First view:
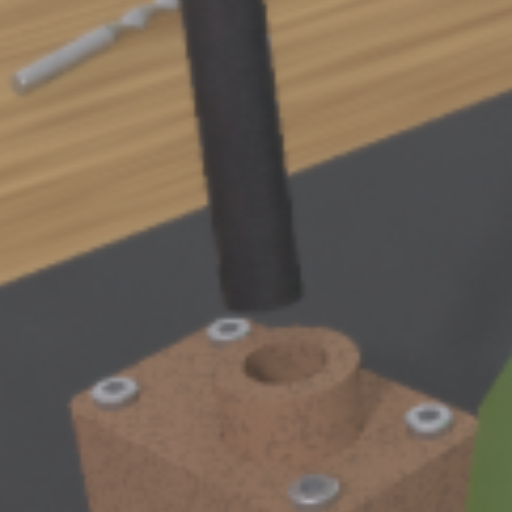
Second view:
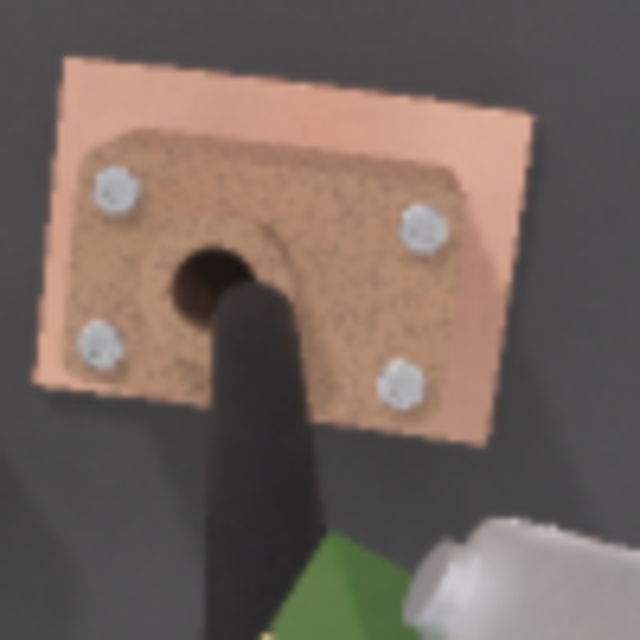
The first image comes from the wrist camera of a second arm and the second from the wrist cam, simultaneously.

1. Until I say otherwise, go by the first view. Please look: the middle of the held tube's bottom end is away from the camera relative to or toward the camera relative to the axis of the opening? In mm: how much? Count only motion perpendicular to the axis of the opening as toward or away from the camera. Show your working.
Leading end at [262, 298], opening at [285, 362]
Gap along the axis ≈ 6.6 mm
Pushed straight in, it lands at [268, 341]
Its miss has a component of 22.3 px away from the camera
Scale that way ≈ 3.71 px/mm
Offset = 22.3 / 3.71 = 6.0 mm
Final answer: 6.0 mm away

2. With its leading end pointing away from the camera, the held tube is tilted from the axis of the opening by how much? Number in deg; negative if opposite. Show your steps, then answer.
If it were straight, the held tube would be seen about 62° from end-on
It's seen about 70° from end-on
Its back end leans 70 - 62 = 8° away from the camera, so its leading end points toward the camera
Final answer: -8

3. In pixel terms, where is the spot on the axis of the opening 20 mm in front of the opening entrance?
[267, 224]

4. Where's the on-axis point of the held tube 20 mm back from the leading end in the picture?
[242, 152]

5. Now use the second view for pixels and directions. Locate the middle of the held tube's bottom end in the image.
[254, 323]

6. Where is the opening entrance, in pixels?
[214, 290]

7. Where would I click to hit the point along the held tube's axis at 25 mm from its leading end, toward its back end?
[257, 379]

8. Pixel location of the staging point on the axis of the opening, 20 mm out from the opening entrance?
[197, 316]

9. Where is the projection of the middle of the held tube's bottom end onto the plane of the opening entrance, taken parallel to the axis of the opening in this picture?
[258, 314]

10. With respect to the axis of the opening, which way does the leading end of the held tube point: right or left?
Left

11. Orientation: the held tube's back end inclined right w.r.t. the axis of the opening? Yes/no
Yes
